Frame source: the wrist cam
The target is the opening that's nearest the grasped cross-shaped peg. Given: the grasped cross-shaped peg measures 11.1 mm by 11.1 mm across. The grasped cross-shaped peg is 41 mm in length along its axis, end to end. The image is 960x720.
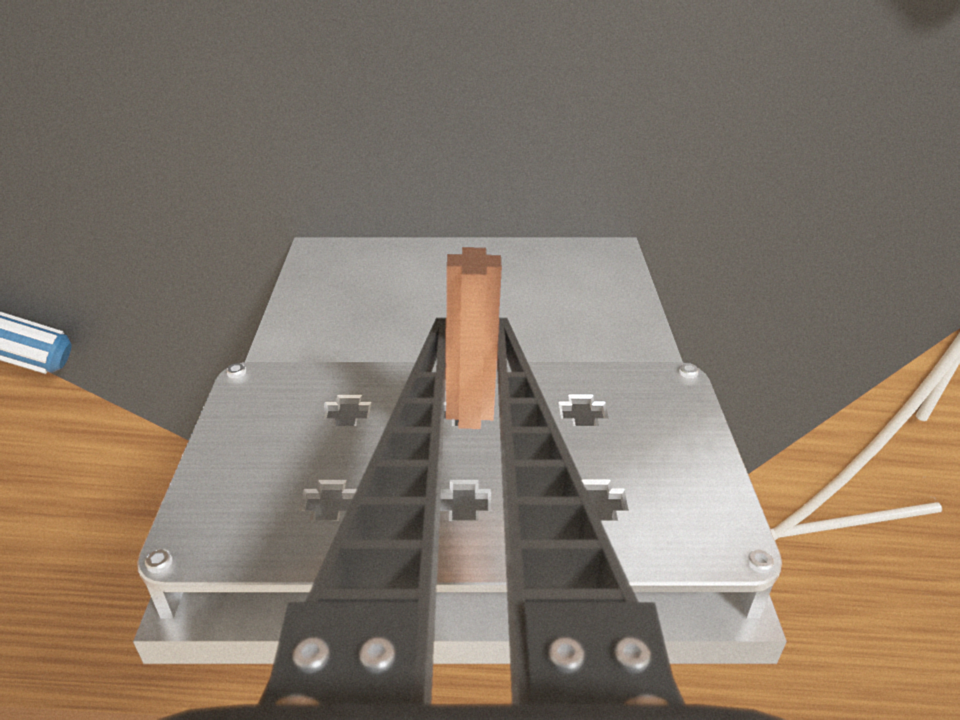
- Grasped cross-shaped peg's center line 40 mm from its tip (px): [474, 264]

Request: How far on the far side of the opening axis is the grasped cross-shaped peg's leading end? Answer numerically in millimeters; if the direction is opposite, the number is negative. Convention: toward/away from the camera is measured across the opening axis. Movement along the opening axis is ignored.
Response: 9.6

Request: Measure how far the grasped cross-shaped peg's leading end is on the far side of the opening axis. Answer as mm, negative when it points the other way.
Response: 9.6
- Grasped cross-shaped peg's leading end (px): [469, 412]
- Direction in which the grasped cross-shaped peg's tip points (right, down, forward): [-0.02, 0.80, 0.60]

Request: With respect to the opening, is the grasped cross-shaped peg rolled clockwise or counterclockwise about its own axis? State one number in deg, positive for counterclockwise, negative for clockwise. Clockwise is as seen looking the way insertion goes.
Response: 0
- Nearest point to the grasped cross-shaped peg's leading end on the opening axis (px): [463, 441]
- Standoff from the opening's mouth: 19.4 mm
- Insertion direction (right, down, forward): [0.00, 0.80, 0.60]

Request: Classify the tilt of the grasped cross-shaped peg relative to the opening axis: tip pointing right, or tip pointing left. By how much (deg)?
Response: Left, 1°
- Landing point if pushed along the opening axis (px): [469, 470]

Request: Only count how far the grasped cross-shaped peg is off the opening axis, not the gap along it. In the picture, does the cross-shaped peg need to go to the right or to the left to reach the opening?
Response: It needs to go to the left.

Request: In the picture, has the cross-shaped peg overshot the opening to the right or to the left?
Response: It has overshot to the right.
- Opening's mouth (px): [464, 499]
